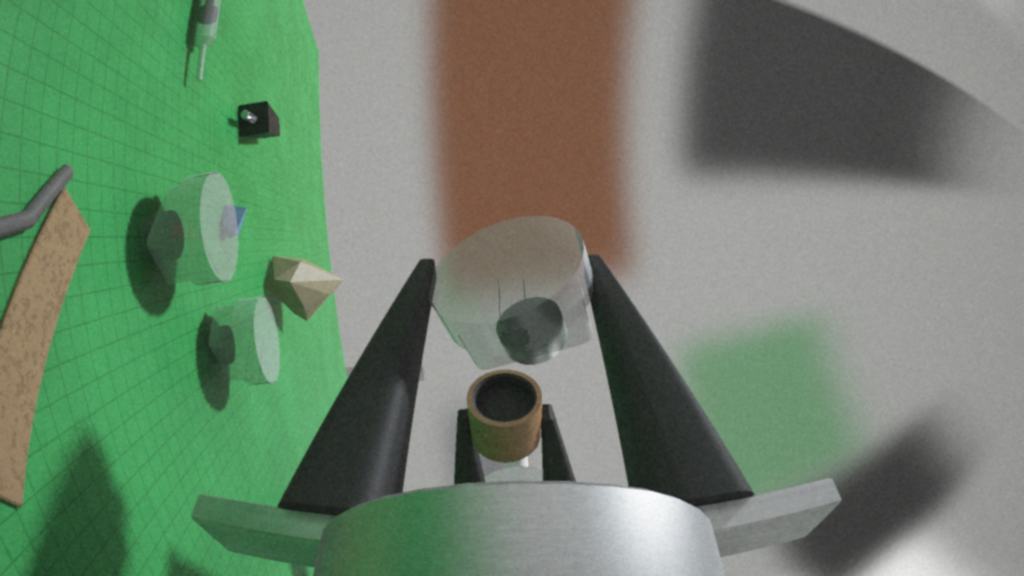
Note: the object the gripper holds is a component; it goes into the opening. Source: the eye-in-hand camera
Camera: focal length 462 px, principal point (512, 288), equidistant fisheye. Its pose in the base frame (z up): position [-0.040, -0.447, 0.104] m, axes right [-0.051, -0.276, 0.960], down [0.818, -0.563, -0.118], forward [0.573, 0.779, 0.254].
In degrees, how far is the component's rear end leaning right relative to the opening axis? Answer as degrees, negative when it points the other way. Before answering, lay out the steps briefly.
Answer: Tip at (536, 340)
30 mm back along its center line: (506, 270)
If it were straight, that would be at (538, 263)
The difference has a component of 32.3 px left
At about 3.52 px/mm, that's 32.3 / 3.52 = 9.2 mm
Its rear end leans asin(9.2 / 30) = 18° that way, so its tip points right
Answer: -18

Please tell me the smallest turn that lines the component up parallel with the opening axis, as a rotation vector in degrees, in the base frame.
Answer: [0, 18, 2]

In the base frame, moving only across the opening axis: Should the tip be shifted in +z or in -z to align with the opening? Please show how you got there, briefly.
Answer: Move right ≈ -11.3 mm, along [-0.07, -0.28, 0.96]
Move away from the camera ≈ -0.4 mm, along [-0.02, 0.96, 0.28]
z: -11.3 × 0.96 + -0.4 × 0.28 = -11.0 mm
Answer: -z

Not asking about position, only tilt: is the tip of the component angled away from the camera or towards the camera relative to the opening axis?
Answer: Away

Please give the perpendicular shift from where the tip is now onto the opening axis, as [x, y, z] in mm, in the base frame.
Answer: [0.8, 2.8, -10.9]

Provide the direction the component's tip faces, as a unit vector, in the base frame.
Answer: [0.93, -0.03, 0.37]

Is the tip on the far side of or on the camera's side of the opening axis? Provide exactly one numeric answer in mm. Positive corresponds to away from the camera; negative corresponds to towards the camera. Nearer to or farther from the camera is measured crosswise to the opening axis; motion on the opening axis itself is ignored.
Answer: 0.4

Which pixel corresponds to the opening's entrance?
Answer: (504, 396)

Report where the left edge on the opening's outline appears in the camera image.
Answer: (474, 396)

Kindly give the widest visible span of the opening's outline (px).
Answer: 59

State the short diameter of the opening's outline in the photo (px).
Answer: 45

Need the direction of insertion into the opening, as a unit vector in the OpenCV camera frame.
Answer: [0.02, 0.81, 0.59]

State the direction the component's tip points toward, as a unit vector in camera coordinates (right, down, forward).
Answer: [0.32, 0.73, 0.60]

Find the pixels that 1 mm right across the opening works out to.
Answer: 2.8

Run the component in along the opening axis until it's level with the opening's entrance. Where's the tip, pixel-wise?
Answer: (535, 395)
